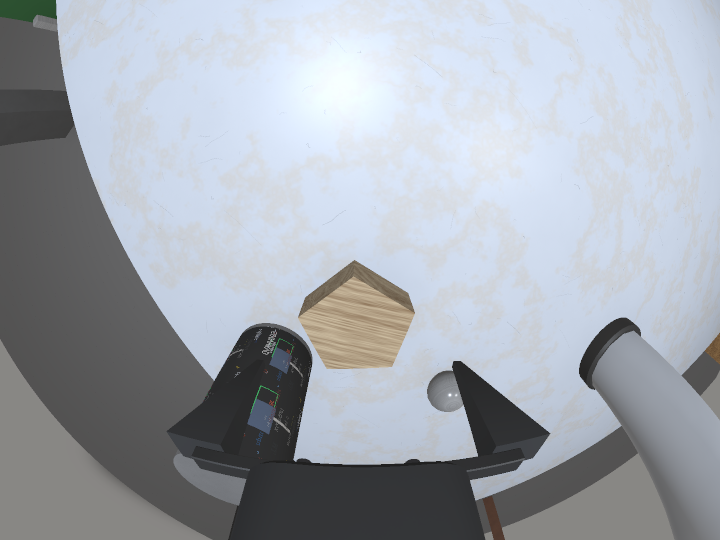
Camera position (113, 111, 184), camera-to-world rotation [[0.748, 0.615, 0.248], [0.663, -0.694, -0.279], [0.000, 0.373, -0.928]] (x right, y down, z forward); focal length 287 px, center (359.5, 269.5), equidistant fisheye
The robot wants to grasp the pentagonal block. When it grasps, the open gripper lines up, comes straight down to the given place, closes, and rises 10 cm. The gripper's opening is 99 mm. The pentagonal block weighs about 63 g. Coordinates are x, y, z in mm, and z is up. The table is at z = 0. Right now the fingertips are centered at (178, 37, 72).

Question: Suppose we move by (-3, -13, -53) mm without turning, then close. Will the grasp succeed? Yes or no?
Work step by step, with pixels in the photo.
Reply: Open fingertips: (272, 321) and (415, 323)
Their height above the table: 19 mm
Way in: clear.
The fingers overlap it by 10 mm from their tips.
Width at the pads: 69 mm
Once gripped, the pads press on it about 20° from head-on.
Weight: about 63 g
Center of mass: (357, 320), 3 mm horizontally from the middle of where it's gripped
The pads can hold that.
Answer: Yes

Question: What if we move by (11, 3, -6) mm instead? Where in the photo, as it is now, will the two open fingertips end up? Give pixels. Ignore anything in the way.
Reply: (286, 363) and (465, 362)

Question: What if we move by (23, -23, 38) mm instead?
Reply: (263, 456) and (461, 456)

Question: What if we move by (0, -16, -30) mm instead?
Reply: (265, 345) and (421, 347)

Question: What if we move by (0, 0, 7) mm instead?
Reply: (261, 371) and (456, 372)

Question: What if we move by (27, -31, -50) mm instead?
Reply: (291, 361) and (424, 362)

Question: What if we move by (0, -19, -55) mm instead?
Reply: (272, 328) and (410, 330)

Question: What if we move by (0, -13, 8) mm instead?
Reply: (249, 384) and (438, 387)

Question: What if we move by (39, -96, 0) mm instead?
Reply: (248, 453) and (379, 462)
